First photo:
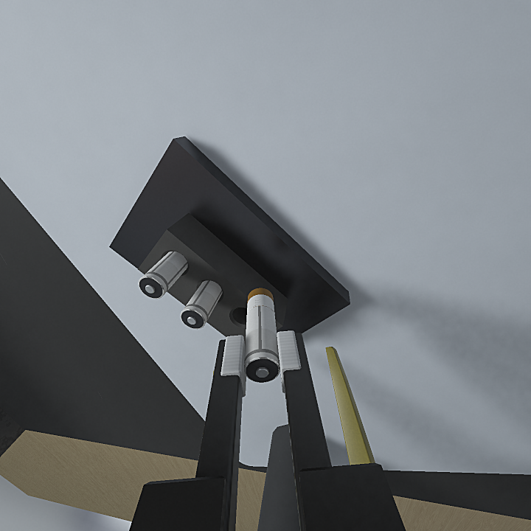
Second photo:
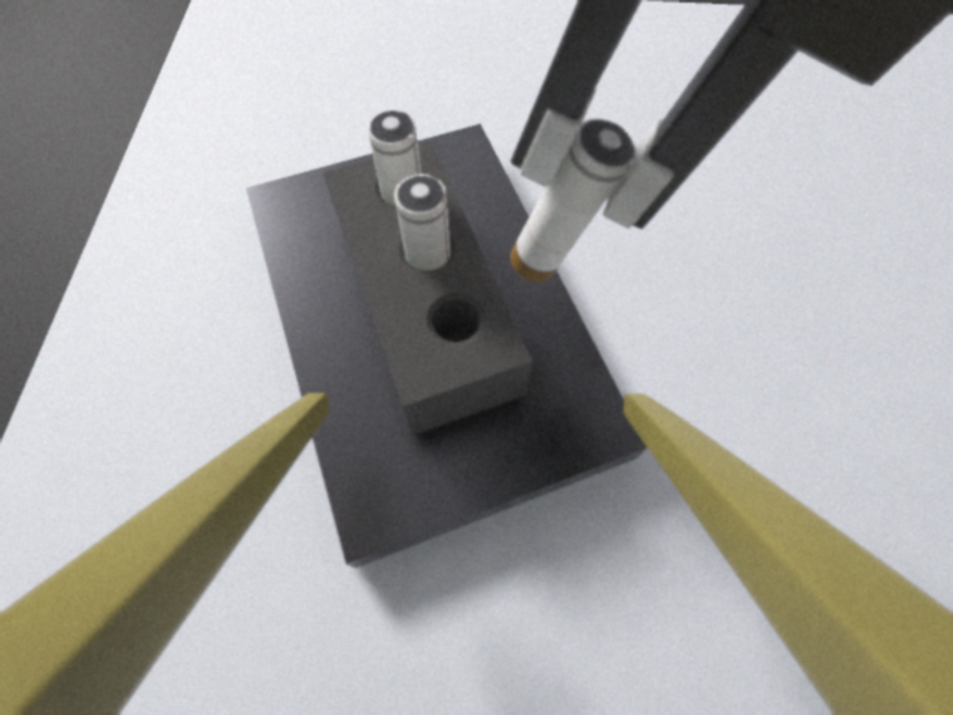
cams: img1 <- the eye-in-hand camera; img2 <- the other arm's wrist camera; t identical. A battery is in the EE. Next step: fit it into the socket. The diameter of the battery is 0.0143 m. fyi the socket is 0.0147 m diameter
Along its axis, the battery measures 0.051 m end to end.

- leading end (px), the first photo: [260, 298]
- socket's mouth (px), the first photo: [242, 317]
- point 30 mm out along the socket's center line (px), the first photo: [228, 354]
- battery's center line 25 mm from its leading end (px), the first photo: [261, 328]
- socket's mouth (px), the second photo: [456, 318]
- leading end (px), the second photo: [533, 261]
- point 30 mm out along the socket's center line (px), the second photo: [452, 260]
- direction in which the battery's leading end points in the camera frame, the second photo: [-0.23, 0.37, 0.90]
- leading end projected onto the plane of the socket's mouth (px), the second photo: [530, 275]
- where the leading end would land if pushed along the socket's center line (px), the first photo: [263, 290]

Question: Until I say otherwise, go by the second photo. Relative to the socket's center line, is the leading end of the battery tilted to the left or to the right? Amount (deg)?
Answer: left, 13.4°

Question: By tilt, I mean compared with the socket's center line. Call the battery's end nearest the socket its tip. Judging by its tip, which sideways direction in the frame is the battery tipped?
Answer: Left

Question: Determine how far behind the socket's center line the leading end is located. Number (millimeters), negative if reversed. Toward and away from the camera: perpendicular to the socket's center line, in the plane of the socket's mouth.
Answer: 16.6

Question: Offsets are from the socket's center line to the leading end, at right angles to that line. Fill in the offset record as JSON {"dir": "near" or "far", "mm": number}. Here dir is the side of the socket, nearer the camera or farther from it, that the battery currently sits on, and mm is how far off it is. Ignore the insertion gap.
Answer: {"dir": "far", "mm": 16.6}

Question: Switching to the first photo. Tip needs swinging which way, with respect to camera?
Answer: Toward the camera.

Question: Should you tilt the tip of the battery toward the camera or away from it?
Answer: toward
